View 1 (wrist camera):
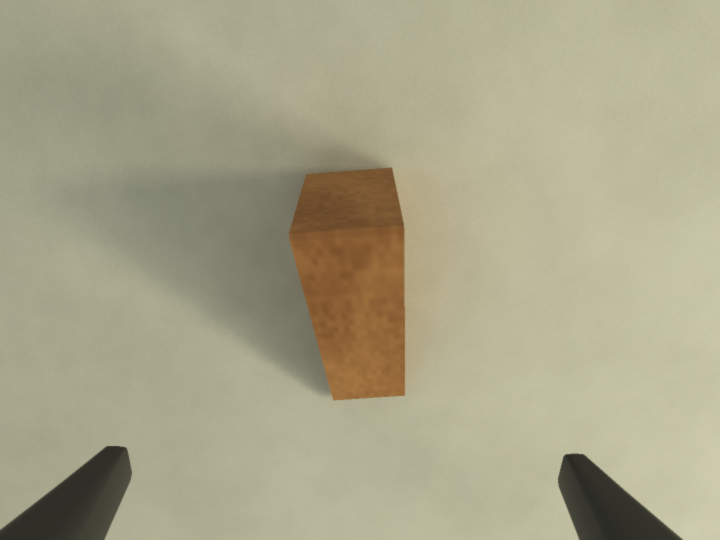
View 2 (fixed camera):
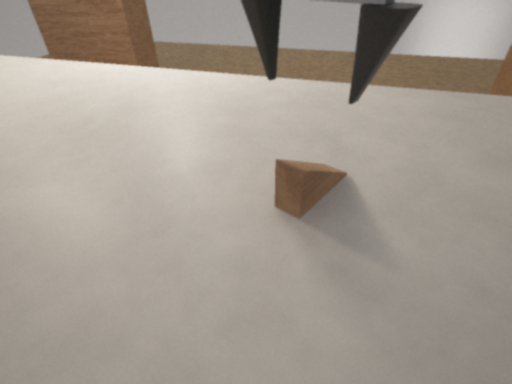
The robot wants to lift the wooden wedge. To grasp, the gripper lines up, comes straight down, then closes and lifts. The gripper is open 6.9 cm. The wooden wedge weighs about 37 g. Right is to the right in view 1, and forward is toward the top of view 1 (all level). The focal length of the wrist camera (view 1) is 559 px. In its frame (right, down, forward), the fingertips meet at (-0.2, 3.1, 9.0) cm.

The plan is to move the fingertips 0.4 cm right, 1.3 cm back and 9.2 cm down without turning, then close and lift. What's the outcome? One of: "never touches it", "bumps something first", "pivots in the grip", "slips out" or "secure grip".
secure grip

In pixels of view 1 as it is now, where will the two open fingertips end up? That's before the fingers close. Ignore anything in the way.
(254, 277) and (471, 282)
